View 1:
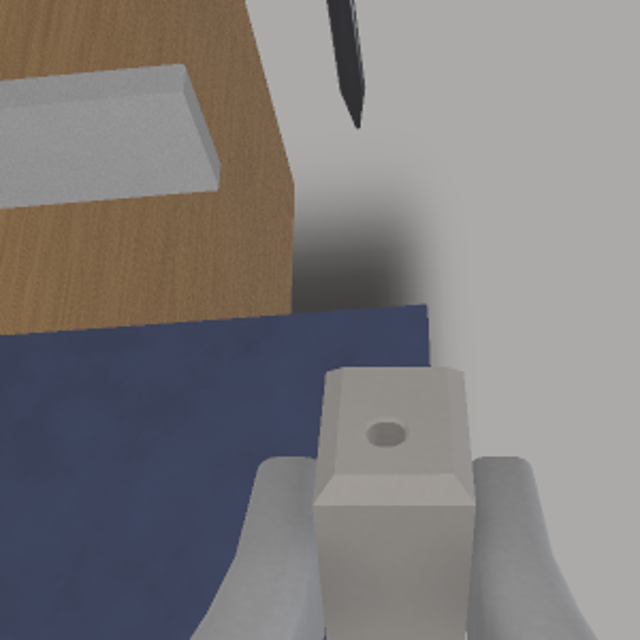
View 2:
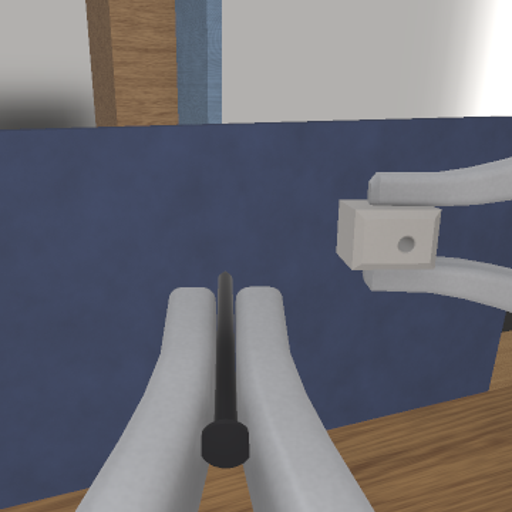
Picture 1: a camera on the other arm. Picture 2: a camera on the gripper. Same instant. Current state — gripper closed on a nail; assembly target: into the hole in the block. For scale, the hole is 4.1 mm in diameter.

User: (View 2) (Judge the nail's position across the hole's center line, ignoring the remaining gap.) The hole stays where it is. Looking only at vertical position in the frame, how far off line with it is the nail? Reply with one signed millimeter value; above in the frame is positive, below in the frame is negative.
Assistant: -4.3 mm

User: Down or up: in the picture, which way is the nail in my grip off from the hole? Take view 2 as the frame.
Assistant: down

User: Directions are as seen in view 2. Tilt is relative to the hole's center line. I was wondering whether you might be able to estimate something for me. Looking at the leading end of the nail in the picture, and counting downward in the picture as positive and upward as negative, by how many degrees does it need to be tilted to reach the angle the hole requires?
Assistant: +6°

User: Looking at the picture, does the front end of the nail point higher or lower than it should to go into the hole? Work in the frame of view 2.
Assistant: higher

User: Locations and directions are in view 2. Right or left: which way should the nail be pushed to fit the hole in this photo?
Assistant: It should be pushed to the right.
